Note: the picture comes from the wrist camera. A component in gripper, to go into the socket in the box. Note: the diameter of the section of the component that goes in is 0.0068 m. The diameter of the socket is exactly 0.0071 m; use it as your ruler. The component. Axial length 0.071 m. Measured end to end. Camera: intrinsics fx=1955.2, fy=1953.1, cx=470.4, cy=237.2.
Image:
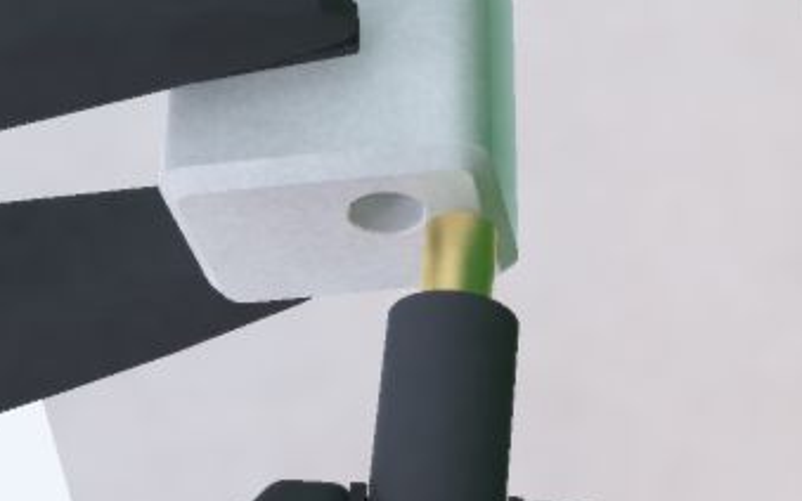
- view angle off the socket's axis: 57°
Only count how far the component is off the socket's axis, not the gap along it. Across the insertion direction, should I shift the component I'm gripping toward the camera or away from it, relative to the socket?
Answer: I should shift it toward the camera.
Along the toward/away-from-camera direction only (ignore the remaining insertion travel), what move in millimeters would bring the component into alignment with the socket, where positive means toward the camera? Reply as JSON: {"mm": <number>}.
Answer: {"mm": 1.7}
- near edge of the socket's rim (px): (386, 193)
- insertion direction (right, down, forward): [-0.01, -0.84, 0.54]
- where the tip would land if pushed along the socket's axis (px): (462, 225)
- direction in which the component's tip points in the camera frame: [0.08, -0.86, 0.51]
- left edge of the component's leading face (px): (426, 226)
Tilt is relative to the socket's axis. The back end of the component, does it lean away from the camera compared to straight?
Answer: Yes
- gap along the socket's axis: 0.4 mm
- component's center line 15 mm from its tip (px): (448, 371)
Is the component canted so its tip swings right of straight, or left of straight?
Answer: Right
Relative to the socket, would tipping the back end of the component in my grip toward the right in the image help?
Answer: Yes
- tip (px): (462, 228)
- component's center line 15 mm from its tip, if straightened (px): (462, 369)
